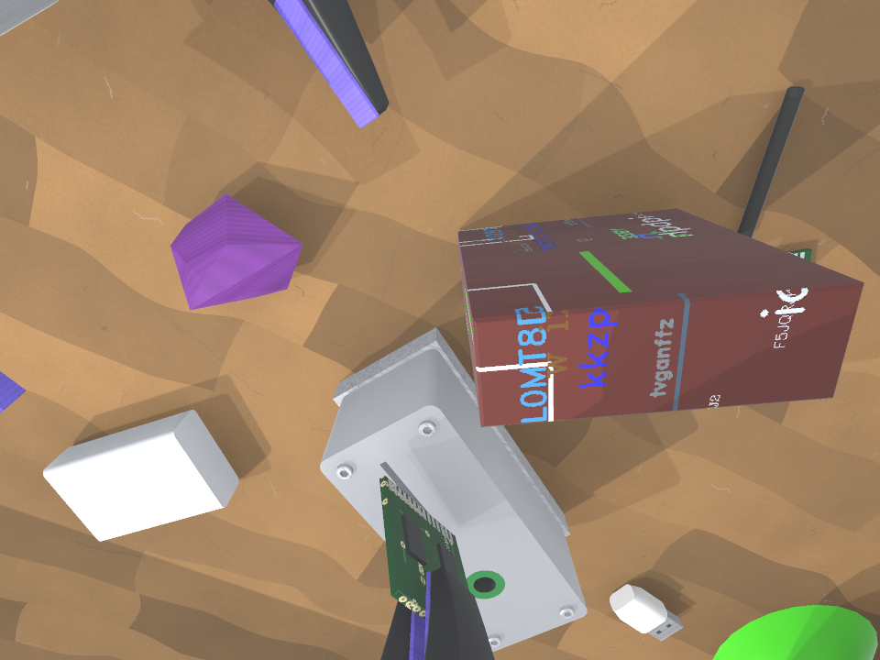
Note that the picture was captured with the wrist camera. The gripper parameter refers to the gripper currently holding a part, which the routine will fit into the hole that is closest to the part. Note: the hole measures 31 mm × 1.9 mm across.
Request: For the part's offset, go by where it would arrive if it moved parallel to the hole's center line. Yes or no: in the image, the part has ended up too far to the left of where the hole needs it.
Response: No

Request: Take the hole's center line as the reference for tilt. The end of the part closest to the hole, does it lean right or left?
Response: It leans left.

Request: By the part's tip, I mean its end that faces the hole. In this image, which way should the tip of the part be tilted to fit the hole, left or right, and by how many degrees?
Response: Right, 10 degrees

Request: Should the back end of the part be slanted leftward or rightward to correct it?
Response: It should be slanted leftward.

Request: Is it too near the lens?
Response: Yes

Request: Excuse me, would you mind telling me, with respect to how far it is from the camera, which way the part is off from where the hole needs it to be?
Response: Too near the camera

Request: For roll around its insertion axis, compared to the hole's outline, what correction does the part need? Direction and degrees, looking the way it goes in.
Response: Clockwise 5°

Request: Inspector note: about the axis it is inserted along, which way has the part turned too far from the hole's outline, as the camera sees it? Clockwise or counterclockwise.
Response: counterclockwise

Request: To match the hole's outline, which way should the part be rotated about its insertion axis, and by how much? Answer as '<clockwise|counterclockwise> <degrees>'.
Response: clockwise 5
